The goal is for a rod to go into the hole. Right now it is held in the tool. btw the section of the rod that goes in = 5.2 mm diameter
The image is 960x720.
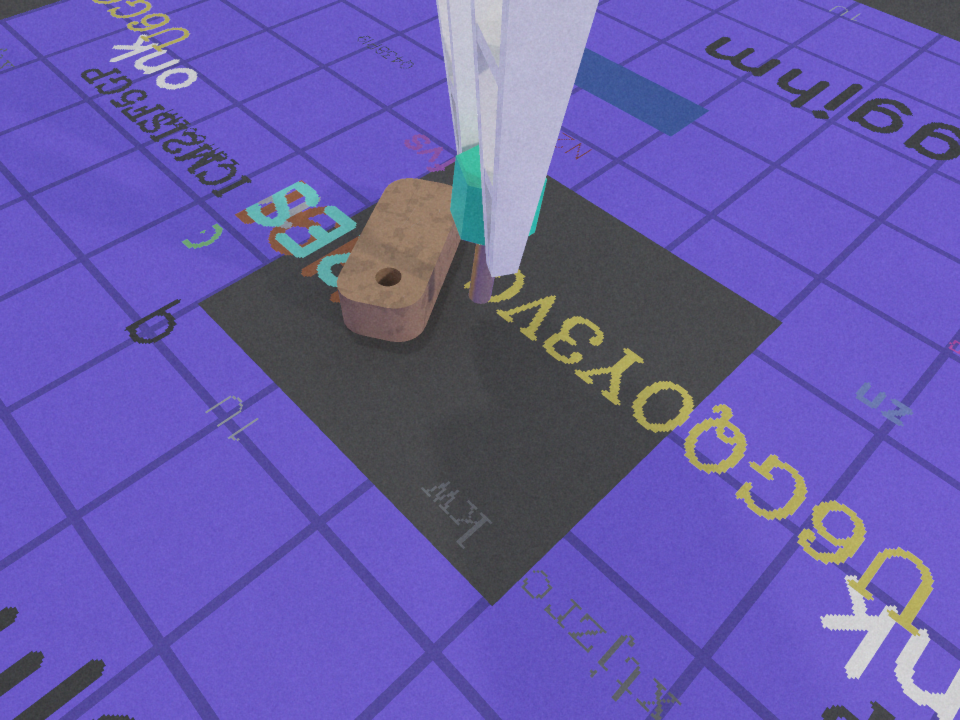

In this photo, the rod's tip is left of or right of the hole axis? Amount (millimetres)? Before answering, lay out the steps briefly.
Leading end at [479, 295], hole at [388, 276]
Gap along the axis ≈ 0.4 mm
Pushed straight in, it lands at [479, 296]
Its miss has a component of 90.4 px right
Scale that way ≈ 4.29 px/mm
Offset = 90.4 / 4.29 = 21.1 mm
Answer: Right, 21.1 mm
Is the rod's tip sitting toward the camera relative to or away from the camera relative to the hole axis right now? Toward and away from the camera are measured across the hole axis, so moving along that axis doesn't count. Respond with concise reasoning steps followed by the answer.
Leading end at [479, 295], hole at [388, 276]
Gap along the axis ≈ 0.4 mm
Pushed straight in, it lands at [479, 296]
Its miss has a component of 22.9 px toward the camera
Scale that way ≈ 3.1 px/mm
Offset = 22.9 / 3.1 = 7.4 mm
Answer: Toward
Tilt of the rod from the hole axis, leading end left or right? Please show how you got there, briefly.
Leading end at [479, 295]
10 mm back along its center line: [485, 263]
If it were straight, that would be at [480, 264]
The difference has a component of 4.3 px right
At about 4.54 px/mm, that's 4.3 / 4.54 = 0.9 mm
Its rear end leans asin(0.9 / 10) = 5° that way, so its leading end points left
Answer: Left
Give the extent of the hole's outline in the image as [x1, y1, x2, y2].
[375, 267, 401, 286]
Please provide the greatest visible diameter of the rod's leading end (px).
22 px
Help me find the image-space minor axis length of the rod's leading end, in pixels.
16 px
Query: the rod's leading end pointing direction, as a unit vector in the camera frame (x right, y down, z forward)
[-0.12, 0.63, 0.77]
